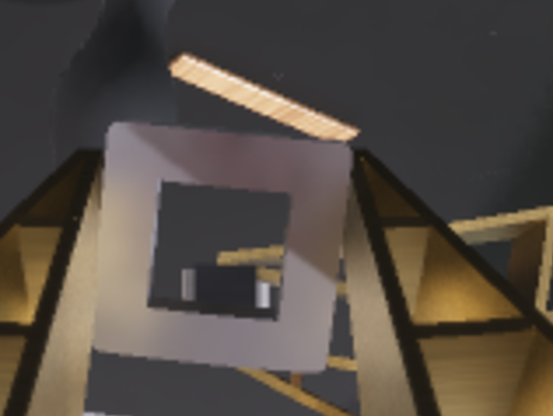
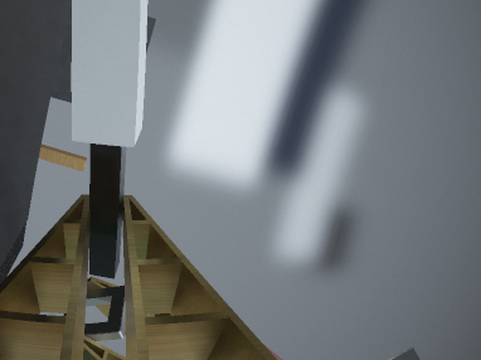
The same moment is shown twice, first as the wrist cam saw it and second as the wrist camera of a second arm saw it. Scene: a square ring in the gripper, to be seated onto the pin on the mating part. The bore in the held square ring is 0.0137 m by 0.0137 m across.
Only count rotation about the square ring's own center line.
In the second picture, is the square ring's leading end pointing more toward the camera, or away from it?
Toward

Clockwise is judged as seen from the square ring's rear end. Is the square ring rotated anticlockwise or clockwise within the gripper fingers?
Clockwise
